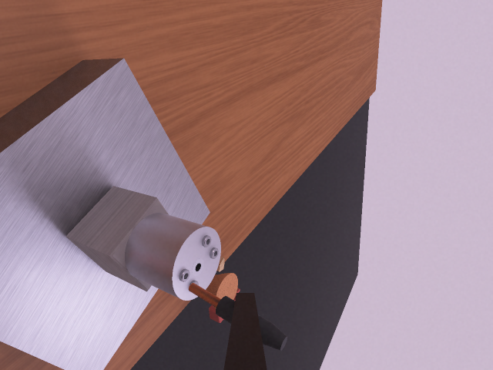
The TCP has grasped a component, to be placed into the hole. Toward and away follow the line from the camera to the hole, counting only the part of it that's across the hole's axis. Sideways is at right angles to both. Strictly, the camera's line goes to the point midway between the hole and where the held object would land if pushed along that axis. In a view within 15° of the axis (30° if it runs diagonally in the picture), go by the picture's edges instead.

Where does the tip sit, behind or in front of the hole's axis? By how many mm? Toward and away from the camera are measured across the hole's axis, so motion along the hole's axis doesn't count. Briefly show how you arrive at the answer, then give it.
Tip at [190, 286], hole at [198, 267]
Gap along the axis ≈ 12.7 mm
Pushed straight in, it lands at [170, 277]
Its miss has a component of 21.5 px toward the viewer
Scale that way ≈ 1.17 px/mm
Offset = 21.5 / 1.17 = 18.4 mm
Answer: 18.4 mm in front

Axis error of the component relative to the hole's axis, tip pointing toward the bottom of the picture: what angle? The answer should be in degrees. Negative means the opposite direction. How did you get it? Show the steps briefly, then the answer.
Tip at [190, 286]
30 mm back along its center line: [244, 319]
If it were straight, that would be at [246, 310]
The difference has a component of 9.2 px toward the bottom of the picture
At about 2.63 px/mm, that's 9.2 / 2.63 = 3.5 mm
Its back end leans asin(3.5 / 30) = 7° that way, so its tip points toward the top of the picture
Answer: -7

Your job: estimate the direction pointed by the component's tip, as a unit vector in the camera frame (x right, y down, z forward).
[-0.82, -0.29, 0.49]
